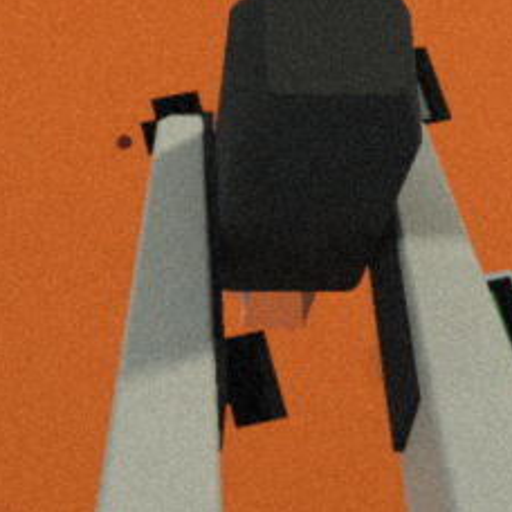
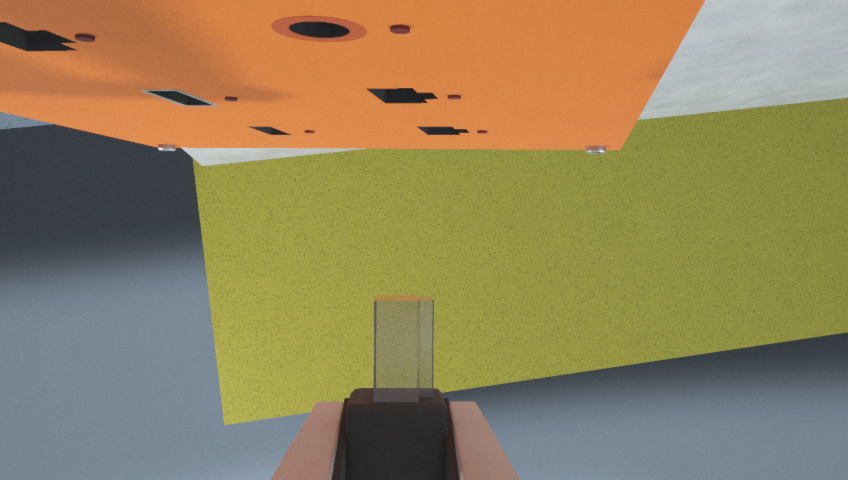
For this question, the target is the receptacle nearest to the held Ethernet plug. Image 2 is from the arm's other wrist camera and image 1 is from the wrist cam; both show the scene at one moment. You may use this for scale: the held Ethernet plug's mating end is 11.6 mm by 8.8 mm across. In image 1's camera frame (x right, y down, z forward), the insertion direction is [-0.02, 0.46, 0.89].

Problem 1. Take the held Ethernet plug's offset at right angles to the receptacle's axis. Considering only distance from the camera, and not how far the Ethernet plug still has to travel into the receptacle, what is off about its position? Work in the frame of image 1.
It is too far from the camera
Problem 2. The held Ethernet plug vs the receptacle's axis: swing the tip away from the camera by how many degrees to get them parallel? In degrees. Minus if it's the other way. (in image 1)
-1
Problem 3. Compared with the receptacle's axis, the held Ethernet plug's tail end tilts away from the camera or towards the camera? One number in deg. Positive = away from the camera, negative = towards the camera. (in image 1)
-1
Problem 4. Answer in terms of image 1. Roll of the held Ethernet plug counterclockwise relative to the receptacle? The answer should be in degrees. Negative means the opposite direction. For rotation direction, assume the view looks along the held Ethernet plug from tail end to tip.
-13
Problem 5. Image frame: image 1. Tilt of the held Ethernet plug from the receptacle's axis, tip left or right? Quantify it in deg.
1 deg right
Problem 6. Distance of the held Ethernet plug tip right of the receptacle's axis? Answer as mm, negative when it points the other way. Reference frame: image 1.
-1
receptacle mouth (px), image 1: (250, 378)
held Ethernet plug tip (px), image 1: (270, 278)
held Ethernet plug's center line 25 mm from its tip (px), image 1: (294, 187)
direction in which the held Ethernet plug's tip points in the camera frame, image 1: [0.00, 0.44, 0.90]
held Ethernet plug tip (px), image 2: (397, 297)
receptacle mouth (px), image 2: (398, 96)
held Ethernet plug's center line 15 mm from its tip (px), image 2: (396, 395)
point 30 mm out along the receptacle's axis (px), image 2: (392, 297)
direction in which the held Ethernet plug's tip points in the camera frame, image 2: [0.01, -1.00, 0.01]
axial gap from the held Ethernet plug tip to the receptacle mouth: 30 mm
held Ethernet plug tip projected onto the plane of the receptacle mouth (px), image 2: (402, 99)
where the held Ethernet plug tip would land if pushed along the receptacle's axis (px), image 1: (244, 360)
